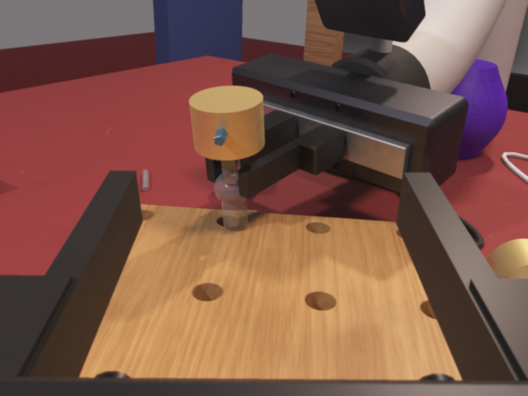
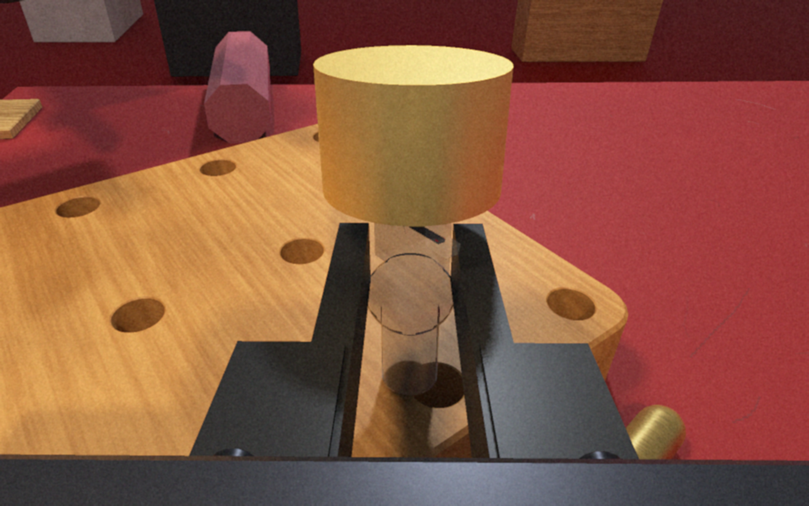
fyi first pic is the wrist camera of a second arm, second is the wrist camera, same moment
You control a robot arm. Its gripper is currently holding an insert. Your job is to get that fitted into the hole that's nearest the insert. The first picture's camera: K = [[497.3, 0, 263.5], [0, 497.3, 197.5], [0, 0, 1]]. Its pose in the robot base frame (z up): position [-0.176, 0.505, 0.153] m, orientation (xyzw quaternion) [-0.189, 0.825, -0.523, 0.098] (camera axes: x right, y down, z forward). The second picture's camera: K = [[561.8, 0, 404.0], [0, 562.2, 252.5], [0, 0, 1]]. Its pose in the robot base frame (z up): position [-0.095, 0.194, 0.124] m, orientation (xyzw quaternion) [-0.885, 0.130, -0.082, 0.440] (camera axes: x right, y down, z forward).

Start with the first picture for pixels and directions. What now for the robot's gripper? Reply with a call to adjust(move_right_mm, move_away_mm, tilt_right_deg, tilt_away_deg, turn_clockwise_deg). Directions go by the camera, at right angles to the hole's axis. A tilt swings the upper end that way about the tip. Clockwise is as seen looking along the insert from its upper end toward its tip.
adjust(-4.0, 6.0, 4, 6, 0)

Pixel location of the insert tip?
[235, 224]

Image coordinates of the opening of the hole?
[229, 220]

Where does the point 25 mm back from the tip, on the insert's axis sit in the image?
[233, 187]

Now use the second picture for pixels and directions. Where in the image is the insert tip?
[409, 376]

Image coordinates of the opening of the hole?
[437, 384]

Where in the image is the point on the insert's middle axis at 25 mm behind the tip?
[410, 293]

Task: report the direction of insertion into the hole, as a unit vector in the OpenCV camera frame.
[-0.03, 0.80, 0.60]

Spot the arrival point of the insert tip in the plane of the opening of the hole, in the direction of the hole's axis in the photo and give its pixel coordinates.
[409, 379]

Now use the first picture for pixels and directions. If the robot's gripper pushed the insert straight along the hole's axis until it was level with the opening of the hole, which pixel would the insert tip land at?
[235, 225]
